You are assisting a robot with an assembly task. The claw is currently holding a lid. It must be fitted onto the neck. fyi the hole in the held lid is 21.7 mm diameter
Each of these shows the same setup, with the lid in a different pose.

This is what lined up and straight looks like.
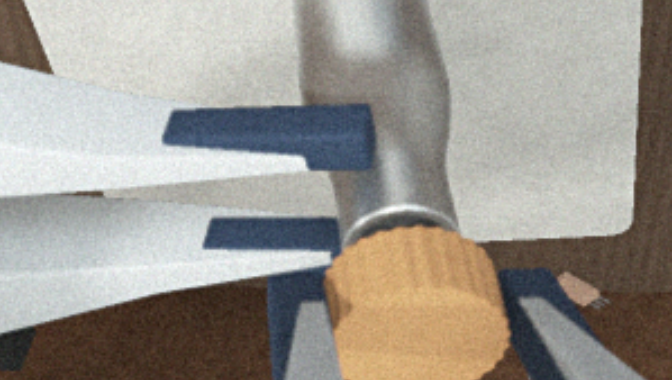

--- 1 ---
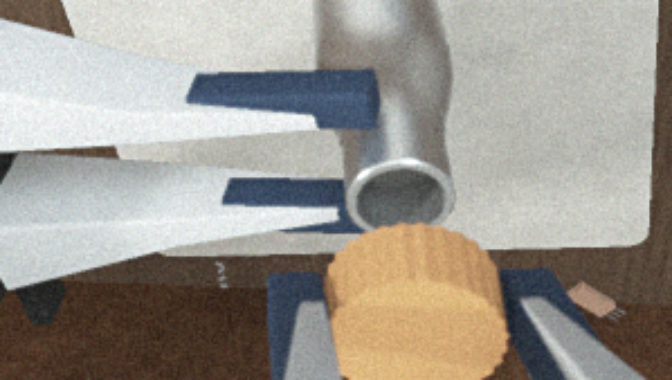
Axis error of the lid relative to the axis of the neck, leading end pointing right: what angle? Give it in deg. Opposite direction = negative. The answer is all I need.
+2

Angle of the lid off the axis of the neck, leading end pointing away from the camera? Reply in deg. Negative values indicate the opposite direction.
+2

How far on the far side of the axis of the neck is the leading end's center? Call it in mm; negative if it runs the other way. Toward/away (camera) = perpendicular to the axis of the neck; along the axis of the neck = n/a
-6
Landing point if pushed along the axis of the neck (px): [396, 178]

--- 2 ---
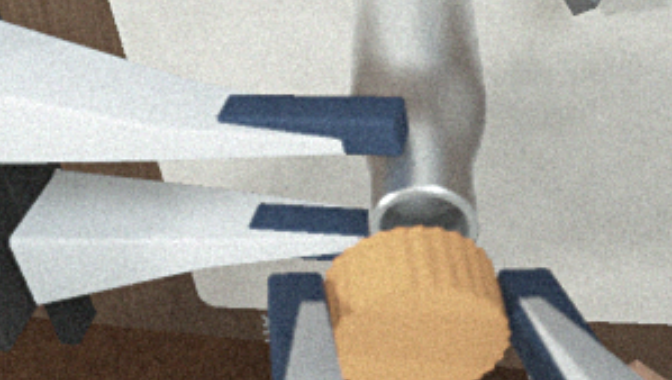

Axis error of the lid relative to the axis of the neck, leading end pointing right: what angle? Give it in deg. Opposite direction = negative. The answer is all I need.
-6

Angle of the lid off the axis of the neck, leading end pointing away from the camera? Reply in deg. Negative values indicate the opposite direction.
-6

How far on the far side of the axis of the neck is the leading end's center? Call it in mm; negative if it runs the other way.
-9
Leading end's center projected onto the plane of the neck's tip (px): [405, 193]

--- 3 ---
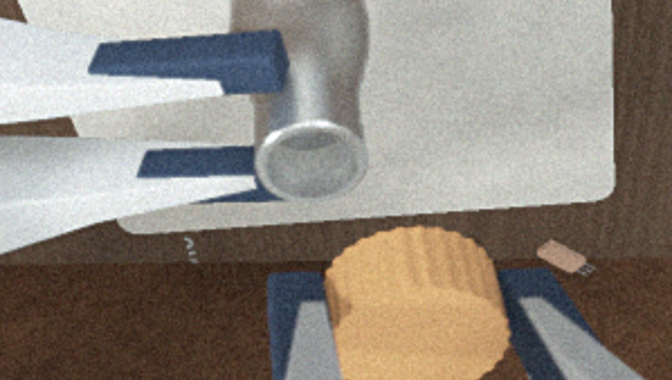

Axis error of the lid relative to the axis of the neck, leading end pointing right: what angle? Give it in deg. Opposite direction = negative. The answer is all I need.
0

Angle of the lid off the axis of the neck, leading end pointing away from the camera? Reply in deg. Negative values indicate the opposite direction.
0

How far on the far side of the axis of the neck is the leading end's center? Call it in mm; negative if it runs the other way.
+6
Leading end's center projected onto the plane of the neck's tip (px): [389, 178]

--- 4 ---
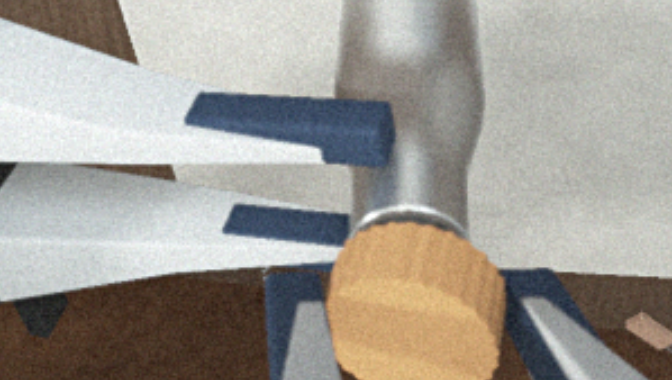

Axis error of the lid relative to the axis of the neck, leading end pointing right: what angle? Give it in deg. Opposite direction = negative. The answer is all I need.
+10

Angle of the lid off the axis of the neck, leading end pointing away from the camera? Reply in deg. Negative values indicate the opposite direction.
+2

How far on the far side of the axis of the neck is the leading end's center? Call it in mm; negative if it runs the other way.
+1
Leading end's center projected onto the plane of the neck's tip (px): [418, 254]

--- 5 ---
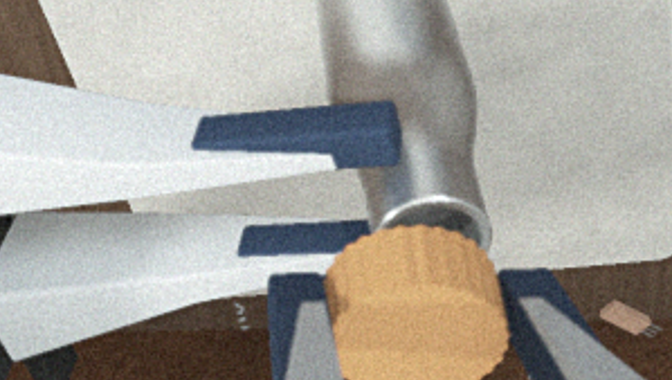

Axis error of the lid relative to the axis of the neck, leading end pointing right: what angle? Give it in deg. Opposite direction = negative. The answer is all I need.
+2

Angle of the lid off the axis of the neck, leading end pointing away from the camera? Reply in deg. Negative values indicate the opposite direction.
-2
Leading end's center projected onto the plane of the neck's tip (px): [401, 244]

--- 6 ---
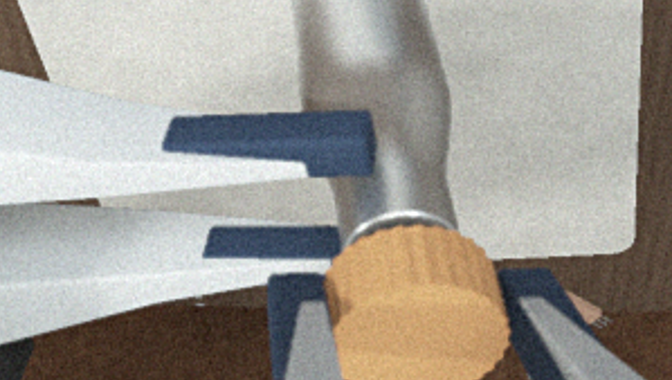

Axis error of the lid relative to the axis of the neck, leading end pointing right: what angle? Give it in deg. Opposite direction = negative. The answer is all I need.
0

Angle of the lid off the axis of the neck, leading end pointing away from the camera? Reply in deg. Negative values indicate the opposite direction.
0

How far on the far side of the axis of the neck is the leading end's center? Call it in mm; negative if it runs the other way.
0
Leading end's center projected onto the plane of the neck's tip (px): [402, 255]
